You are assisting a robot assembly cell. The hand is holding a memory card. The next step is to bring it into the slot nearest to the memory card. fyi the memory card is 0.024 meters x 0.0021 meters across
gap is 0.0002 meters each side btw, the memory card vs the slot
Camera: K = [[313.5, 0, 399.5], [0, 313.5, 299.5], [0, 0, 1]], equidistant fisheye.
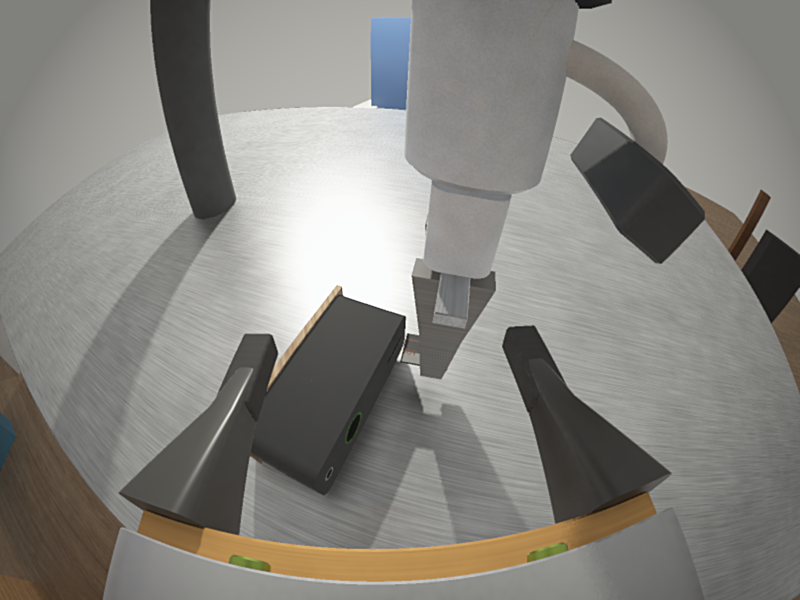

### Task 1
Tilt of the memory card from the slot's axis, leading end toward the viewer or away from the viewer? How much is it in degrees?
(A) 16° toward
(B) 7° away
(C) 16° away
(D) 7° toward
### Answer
D
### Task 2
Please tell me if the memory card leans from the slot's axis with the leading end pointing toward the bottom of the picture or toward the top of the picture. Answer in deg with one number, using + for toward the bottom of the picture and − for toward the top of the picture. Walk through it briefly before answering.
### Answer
Leading end at [403, 347]
10 mm back along its center line: [417, 349]
If it were straight, that would be at [417, 351]
The difference has a component of 2.1 px toward the top of the picture
At about 1.46 px/mm, that's 2.1 / 1.46 = 1.4 mm
Its tail end leans asin(1.4 / 10) = 8° that way, so its leading end points toward the bottom of the picture
=> +8
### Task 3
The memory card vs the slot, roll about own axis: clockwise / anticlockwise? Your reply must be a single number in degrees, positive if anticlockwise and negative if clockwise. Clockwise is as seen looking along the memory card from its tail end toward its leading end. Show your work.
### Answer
Across its leading end, its midline runs from [399, 361] to [406, 333]
Matched to the slot, that would run from [399, 361] to [406, 333]
So it's rolled about 0°
=> 0
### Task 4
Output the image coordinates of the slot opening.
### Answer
[394, 349]
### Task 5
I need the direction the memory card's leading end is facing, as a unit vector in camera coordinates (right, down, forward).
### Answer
[-0.98, -0.17, 0.11]
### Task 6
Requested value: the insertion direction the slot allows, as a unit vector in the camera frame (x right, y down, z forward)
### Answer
[-0.93, -0.29, 0.25]
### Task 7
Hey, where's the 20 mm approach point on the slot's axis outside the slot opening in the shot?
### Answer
[421, 358]
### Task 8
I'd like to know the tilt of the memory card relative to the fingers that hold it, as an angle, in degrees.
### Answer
90
